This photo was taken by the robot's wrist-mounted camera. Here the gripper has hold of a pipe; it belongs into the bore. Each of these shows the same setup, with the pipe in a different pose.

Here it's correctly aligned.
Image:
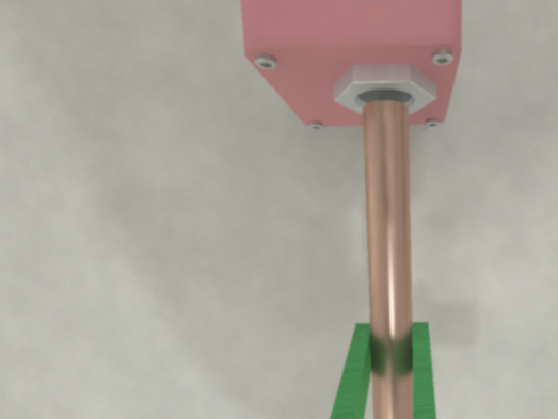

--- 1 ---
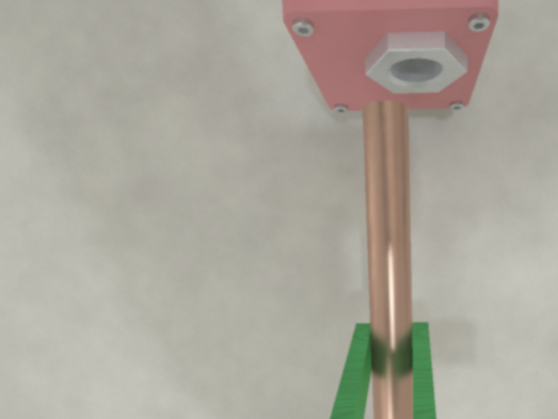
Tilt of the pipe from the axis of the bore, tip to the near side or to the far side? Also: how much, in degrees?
3 degrees to the near side
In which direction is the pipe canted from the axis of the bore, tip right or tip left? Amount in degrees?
0 degrees
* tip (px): [385, 109]
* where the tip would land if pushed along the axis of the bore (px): [384, 72]
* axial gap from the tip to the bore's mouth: 12.1 mm

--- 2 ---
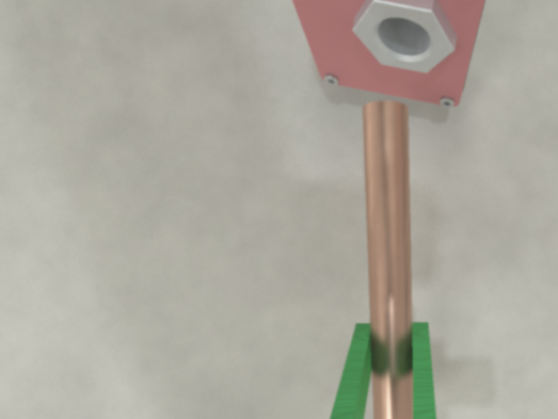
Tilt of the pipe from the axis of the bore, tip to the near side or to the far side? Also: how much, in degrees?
8 degrees to the near side
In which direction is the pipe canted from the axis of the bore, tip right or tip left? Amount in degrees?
13 degrees left
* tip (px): [385, 109]
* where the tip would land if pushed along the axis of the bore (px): [397, 46]
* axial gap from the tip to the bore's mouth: 22.4 mm

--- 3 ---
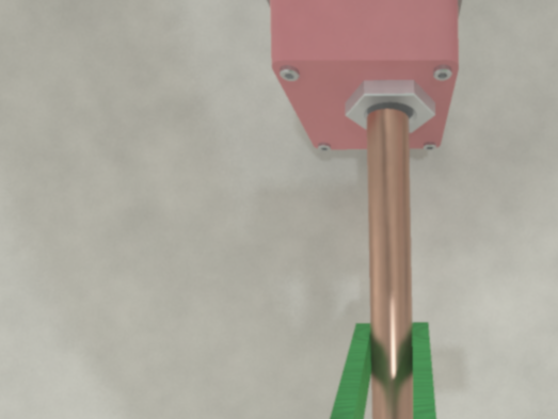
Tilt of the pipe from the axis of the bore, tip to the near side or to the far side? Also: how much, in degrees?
0 degrees
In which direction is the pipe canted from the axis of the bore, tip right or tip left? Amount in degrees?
0 degrees
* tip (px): [387, 119]
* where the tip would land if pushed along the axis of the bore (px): [387, 109]
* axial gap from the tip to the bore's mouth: 4.0 mm

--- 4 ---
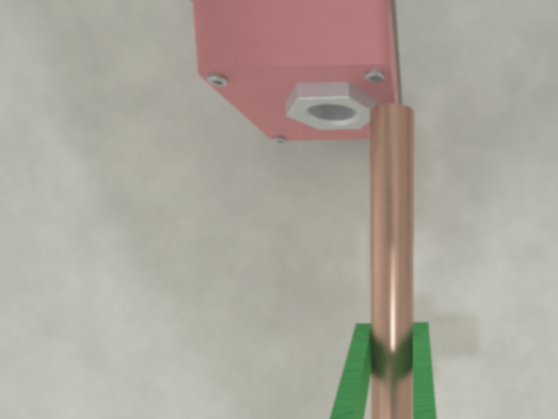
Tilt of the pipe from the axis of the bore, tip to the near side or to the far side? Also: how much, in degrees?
0 degrees
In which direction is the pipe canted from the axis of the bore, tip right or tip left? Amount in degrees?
1 degree right
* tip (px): [392, 112]
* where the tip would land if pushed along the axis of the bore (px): [391, 104]
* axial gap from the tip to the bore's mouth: 2.9 mm

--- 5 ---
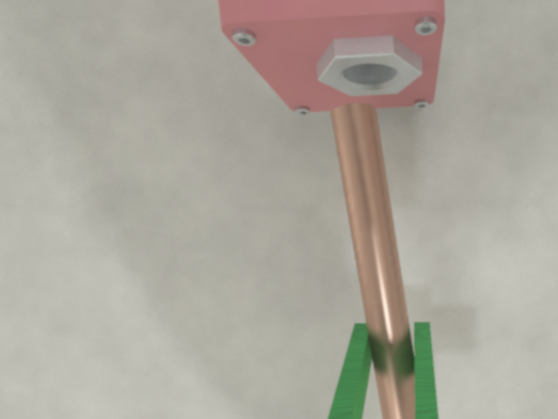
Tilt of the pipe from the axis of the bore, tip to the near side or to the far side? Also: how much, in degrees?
1 degree to the far side
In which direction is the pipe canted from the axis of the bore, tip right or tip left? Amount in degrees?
6 degrees left
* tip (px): [353, 111]
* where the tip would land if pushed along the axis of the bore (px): [351, 82]
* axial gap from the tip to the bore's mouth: 9.6 mm

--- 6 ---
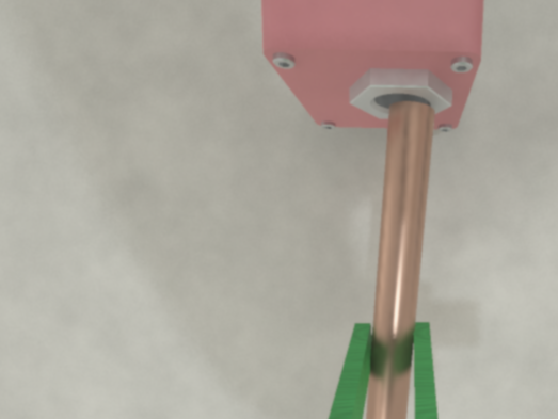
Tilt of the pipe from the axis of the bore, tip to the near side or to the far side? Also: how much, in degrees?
0 degrees
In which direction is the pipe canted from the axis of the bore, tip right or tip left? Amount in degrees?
4 degrees right
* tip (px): [412, 110]
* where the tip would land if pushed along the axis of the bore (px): [412, 106]
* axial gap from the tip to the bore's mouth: 1.2 mm
